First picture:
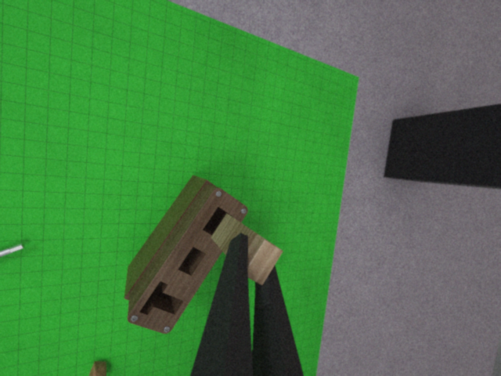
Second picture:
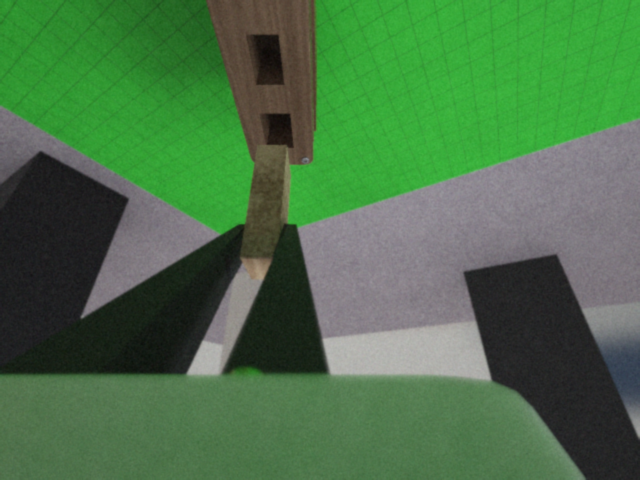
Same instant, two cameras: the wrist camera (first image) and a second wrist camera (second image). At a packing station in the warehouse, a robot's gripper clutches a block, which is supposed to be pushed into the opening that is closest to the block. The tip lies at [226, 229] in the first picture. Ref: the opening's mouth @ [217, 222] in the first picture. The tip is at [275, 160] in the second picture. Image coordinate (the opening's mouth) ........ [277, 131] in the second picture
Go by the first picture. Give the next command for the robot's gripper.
It's lined up and straight, so guide it straight in.

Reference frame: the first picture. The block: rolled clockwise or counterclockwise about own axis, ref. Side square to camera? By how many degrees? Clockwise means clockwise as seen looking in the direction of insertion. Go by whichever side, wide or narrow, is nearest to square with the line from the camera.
Counterclockwise, 8°
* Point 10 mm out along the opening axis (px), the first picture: [221, 225]
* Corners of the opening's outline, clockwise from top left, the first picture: [218, 206], [232, 216], [217, 238], [202, 229]
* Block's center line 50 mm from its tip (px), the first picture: [251, 251]
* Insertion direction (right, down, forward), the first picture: [-0.43, -0.12, 0.89]
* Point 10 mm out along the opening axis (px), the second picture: [276, 143]
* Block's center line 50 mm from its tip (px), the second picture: [267, 236]
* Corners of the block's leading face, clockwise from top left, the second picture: [258, 145], [286, 145], [290, 174], [265, 174]
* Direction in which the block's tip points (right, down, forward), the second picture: [0.00, -0.87, 0.50]
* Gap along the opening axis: 23.7 mm
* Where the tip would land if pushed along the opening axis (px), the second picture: [278, 131]
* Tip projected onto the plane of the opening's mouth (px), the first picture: [217, 222]
